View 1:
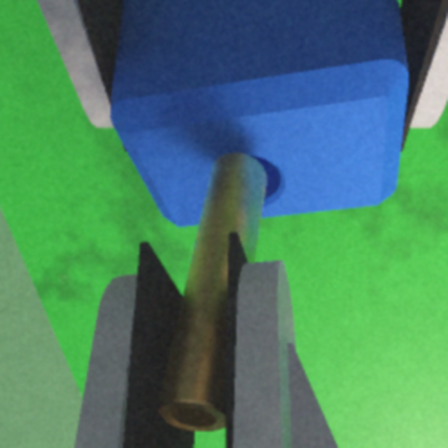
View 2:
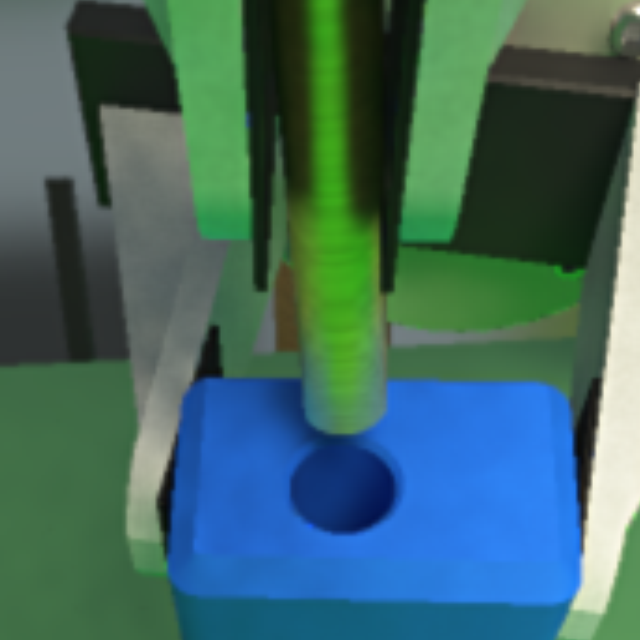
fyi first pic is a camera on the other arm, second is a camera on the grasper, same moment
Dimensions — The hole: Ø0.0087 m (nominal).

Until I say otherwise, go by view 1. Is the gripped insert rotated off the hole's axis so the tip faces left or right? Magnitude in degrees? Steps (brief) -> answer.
Tip at (238, 177)
30 mm back along its center line: (196, 405)
If it were straight, that would be at (236, 424)
The difference has a component of 38.3 px left
At about 10.59 px/mm, that's 38.3 / 10.59 = 3.6 mm
Its tail end leans asin(3.6 / 30) = 7° that way, so its tip points right
=> 7° right
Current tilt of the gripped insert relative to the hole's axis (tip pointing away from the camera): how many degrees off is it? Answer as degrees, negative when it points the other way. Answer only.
9
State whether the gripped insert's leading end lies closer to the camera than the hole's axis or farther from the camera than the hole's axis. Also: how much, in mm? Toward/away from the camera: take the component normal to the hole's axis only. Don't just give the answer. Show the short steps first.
View 1: tip at (238, 177), hole at (247, 184)
View 2: tip at (345, 406), hole at (343, 483)
Let g be the gap along the axis, d the offset away from view 1's camera, and s the offset to the right in view 1
s ≈ -1.0 mm
In view 1 it looks -0.7 mm out along the axis: 0.76 g + 0.65 d + 0.01 s = -0.7
In view 2 it looks 5.9 mm out along the axis: 0.61 g - 0.78 d - 0.13 s = 5.9
Solving: g = 3.2 mm, d = -4.9 mm
=> 4.9 mm closer
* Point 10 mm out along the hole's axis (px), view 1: (247, 250)
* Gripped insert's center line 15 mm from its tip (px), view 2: (336, 222)
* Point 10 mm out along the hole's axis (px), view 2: (349, 395)
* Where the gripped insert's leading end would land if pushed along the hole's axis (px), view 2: (343, 433)
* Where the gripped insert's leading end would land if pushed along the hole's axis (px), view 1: (238, 155)
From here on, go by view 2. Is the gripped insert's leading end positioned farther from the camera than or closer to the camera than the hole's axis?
Farther
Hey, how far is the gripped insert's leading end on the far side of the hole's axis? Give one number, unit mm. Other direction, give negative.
5.0
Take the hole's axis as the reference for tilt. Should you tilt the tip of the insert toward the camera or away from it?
away
